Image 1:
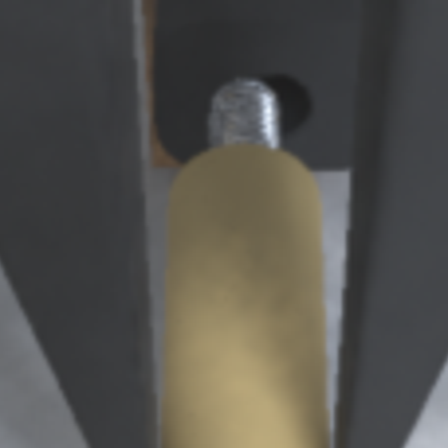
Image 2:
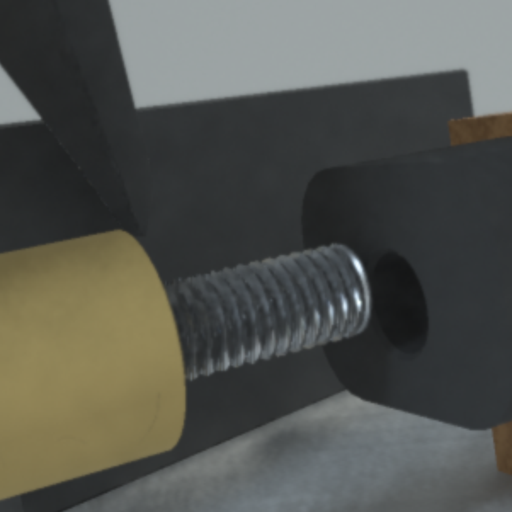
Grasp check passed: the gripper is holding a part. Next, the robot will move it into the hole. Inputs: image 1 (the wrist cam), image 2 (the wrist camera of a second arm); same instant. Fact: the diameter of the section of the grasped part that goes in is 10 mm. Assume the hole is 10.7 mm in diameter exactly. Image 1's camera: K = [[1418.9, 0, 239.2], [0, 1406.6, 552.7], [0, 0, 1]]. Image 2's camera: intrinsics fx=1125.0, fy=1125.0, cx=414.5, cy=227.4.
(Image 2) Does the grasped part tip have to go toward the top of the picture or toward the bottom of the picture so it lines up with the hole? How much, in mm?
down, 2.8 mm
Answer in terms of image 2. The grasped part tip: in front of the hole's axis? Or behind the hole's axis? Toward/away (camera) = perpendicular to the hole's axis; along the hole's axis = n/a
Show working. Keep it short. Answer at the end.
Image 2: tip at (348, 288), hole at (395, 304)
Image 1: tip at (244, 107), hole at (274, 108)
Let g be the gap along the axis, d the offset away from image 2's camera, and s the offset downward in image 2
s ≈ -2.8 mm
In image 2 it looks 4.2 mm out along the axis: 0.86 g + 0.51 d + 0.01 s = 4.2
In image 1 it looks -4.5 mm across the axis (right is positive): -0.99 d + 0.15 s = -4.5
Solving: g = 2.5 mm, d = 4.1 mm
Answer: behind
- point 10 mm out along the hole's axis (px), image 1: (275, 149)
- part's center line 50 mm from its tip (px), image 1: (245, 342)
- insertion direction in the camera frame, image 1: [0.00, -0.79, 0.61]
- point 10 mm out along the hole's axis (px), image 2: (310, 327)
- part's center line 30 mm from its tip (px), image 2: (65, 358)
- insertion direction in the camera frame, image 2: [0.82, -0.18, 0.54]
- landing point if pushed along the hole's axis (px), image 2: (369, 283)
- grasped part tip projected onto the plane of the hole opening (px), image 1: (244, 96)
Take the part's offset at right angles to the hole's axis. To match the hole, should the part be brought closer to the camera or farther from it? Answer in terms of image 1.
Farther
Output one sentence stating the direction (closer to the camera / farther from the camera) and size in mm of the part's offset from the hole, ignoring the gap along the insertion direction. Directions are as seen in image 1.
The part is 2.1 mm closer to the camera.
